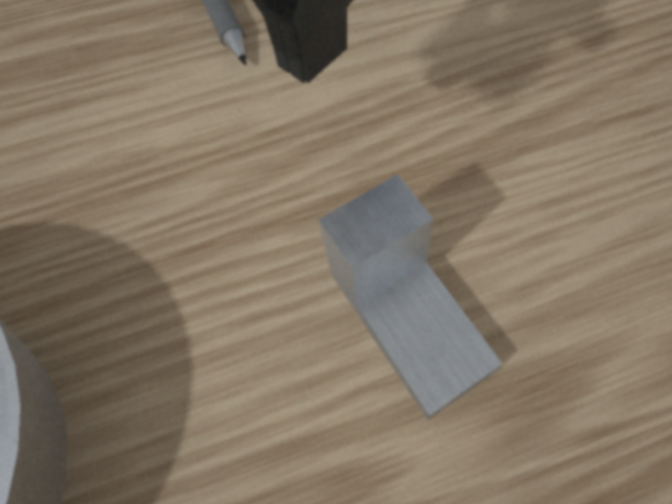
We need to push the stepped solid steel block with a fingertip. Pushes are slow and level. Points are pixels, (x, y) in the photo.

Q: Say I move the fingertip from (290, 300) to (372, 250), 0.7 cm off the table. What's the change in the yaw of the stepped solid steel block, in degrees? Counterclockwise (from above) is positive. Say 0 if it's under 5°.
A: -31
